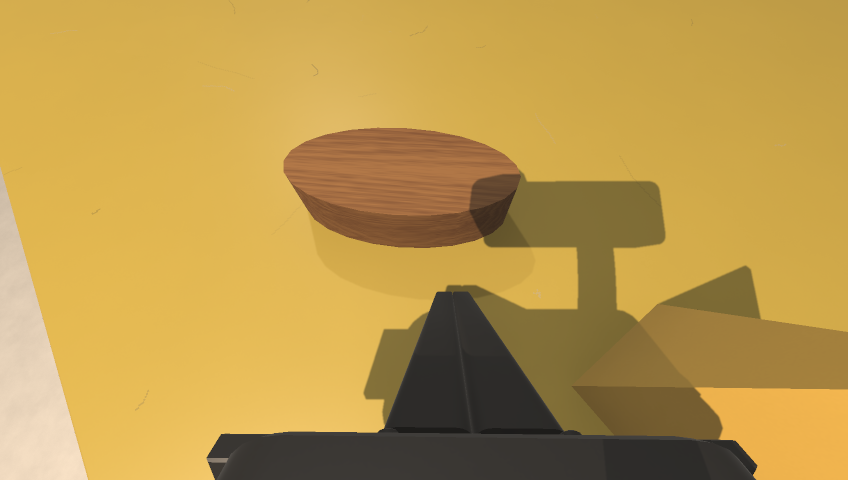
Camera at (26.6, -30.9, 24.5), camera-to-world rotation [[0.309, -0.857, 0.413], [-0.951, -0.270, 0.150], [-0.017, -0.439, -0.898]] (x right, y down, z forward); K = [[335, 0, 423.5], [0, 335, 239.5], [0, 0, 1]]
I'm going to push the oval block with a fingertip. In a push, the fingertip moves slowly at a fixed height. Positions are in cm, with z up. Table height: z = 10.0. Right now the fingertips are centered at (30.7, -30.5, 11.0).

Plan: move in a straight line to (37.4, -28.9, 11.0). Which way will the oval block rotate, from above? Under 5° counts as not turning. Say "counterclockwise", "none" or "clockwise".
counterclockwise

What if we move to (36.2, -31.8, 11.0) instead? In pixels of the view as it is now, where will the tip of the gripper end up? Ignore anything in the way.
(509, 197)
